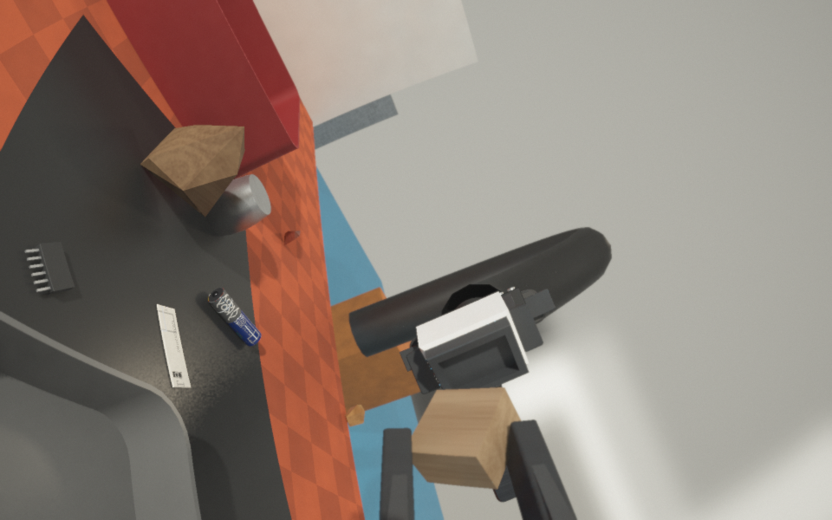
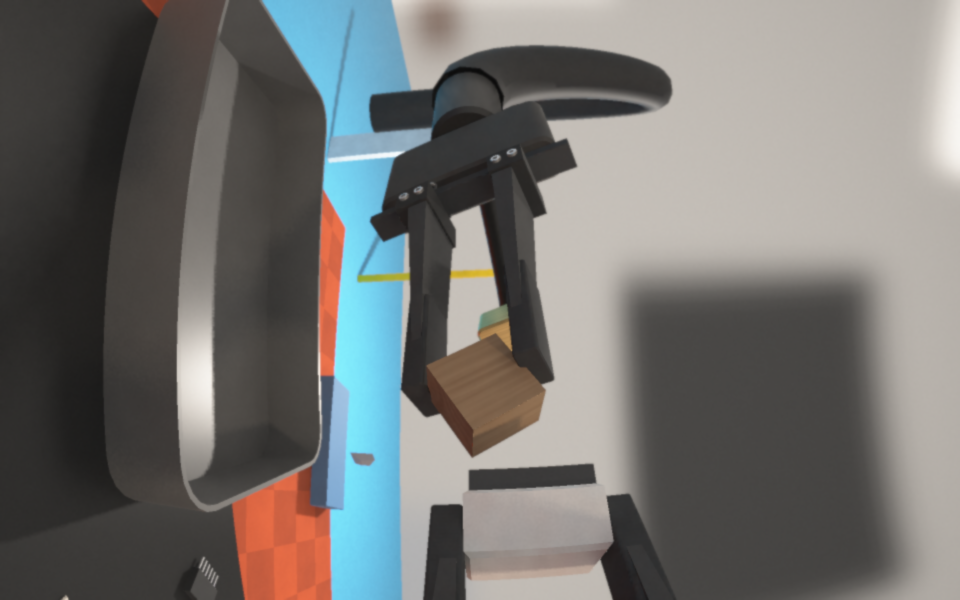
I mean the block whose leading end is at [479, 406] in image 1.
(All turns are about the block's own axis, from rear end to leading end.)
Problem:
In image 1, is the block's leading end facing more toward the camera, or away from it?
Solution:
Away

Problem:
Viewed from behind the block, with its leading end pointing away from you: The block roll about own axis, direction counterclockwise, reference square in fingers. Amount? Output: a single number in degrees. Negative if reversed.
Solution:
29

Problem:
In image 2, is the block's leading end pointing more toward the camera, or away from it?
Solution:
Toward

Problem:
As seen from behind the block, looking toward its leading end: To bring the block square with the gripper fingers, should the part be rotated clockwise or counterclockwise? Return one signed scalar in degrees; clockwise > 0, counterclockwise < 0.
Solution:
29
